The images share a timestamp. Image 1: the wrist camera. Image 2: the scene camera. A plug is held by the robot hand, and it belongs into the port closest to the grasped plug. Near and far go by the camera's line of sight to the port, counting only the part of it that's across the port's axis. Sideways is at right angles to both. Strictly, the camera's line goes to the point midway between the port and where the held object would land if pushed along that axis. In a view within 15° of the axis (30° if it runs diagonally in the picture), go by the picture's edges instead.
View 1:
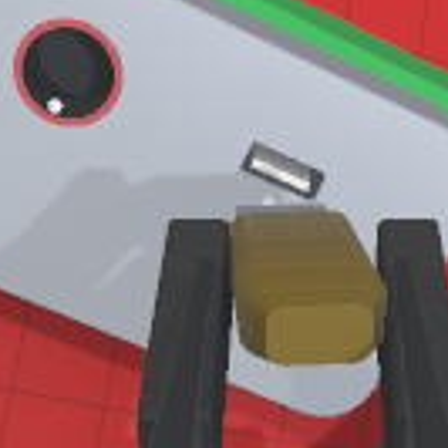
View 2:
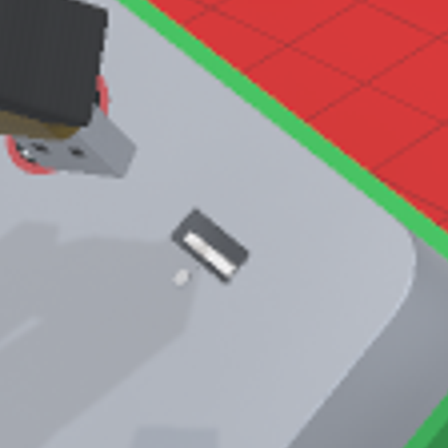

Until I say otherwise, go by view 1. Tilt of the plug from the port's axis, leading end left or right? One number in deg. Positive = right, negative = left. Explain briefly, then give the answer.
Leading end at (280,220)
30 mm back along its center line: (305,291)
If it were straight, that would be at (285,311)
The difference has a component of 20.7 px right
At about 9.13 px/mm, that's 20.7 / 9.13 = 2.3 mm
Its back end leans asin(2.3 / 30) = 4° that way, so its leading end points left
=> -4
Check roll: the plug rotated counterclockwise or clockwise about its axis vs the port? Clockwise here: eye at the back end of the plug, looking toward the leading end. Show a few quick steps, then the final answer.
Across its leading end, its midline runs from (235,222) to (325,219)
Matched to the port, that would run from (239,202) to (320,238)
So it's rolled about 26° counterclockwise
=> counterclockwise
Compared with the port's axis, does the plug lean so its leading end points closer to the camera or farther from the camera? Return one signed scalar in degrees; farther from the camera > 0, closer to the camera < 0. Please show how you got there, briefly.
Leading end at (280,220)
30 mm back along its center line: (305,291)
If it were straight, that would be at (285,311)
The difference has a component of 18.4 px closer to the camera
At about 8.37 px/mm, that's 18.4 / 8.37 = 2.2 mm
Its back end leans asin(2.2 / 30) = 4° that way, so its leading end points farther from the camera
=> 4
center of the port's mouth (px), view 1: (283,171)
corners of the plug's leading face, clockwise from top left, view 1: (235,205), (325,202), (325,235), (236,238)
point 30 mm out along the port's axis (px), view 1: (288,239)
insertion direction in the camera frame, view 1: [-0.04, -0.40, 0.92]
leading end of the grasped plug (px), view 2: (91,158)
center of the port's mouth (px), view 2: (210,245)
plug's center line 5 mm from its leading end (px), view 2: (69,136)
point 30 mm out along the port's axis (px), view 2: (63,138)
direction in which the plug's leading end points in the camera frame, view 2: [0.33, 0.43, 0.84]
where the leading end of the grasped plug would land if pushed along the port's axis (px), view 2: (205,242)
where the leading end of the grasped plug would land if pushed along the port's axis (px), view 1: (277,169)
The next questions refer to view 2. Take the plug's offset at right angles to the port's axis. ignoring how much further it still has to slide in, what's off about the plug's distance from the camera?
it's too far
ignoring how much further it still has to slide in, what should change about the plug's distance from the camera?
make it closer
